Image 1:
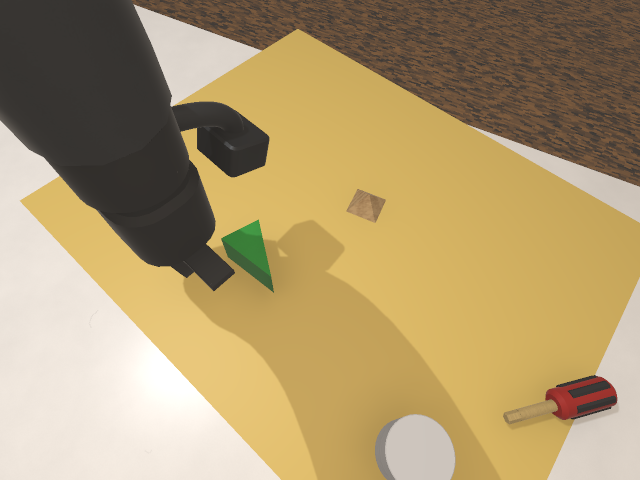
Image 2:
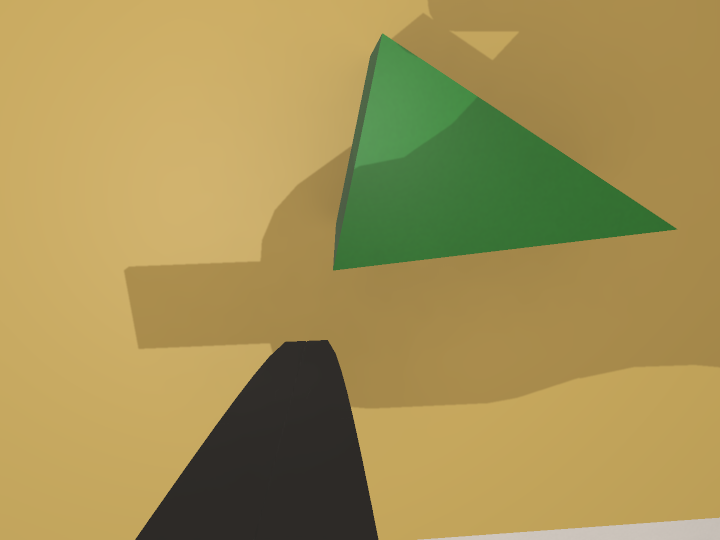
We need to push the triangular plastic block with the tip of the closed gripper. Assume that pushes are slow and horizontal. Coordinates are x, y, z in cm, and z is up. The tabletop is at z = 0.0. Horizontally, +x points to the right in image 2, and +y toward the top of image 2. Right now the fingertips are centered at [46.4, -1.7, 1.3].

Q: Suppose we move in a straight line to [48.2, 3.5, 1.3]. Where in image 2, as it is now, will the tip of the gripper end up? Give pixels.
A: [393, 131]

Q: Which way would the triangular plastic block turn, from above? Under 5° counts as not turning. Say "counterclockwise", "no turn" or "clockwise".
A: clockwise

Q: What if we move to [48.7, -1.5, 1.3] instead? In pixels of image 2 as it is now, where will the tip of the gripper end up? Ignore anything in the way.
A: [409, 364]

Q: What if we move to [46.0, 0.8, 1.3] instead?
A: [281, 266]

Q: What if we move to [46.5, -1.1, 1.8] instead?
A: [309, 362]
